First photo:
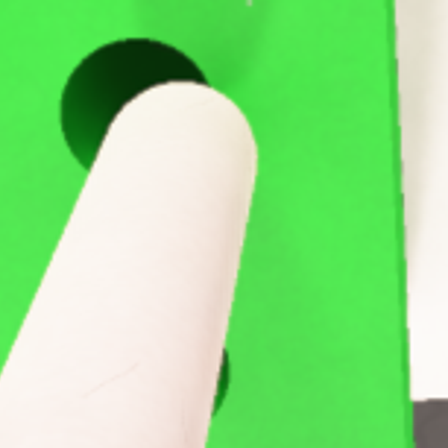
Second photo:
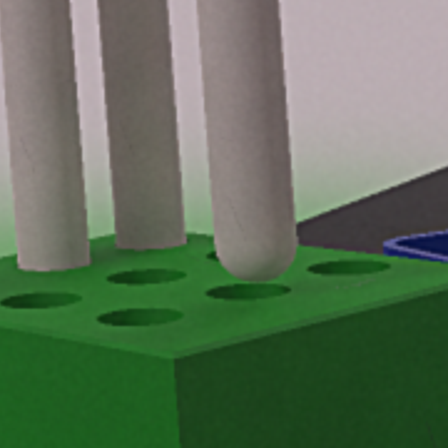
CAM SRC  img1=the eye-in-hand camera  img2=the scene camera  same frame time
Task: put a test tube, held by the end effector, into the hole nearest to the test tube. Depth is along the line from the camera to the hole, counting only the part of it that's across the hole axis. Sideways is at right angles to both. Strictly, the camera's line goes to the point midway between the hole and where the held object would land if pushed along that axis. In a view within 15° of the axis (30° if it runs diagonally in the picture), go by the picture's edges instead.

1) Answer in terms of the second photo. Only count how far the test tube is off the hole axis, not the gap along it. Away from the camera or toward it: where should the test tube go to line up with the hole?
Away from it
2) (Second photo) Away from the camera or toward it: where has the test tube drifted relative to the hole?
Toward it
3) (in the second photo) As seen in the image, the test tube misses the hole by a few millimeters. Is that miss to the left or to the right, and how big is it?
To the right, 1.7 mm
